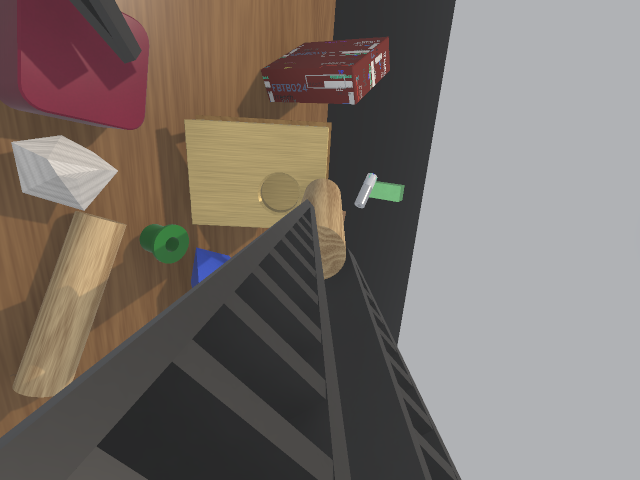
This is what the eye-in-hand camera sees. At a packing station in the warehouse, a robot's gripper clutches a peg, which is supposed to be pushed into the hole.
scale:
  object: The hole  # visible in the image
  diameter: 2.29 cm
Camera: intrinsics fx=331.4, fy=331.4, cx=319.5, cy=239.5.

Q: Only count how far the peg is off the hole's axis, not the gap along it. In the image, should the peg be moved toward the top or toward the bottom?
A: Top

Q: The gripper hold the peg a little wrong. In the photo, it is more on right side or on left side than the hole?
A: Right side

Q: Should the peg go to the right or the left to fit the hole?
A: It should go to the left.

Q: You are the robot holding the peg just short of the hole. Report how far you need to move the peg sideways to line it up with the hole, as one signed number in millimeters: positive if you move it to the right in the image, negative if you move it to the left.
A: -25 mm

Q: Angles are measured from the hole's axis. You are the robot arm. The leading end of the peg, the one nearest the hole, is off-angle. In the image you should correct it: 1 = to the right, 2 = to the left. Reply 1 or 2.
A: 2

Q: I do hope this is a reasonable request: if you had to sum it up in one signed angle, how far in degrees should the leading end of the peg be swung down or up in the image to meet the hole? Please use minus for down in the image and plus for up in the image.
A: -2°

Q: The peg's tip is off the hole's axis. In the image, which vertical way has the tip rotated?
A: Up
